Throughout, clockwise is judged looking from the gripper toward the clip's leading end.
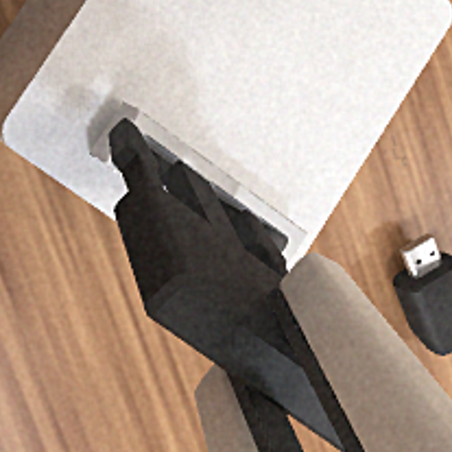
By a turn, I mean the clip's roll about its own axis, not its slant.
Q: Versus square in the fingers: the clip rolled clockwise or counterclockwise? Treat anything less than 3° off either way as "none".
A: clockwise
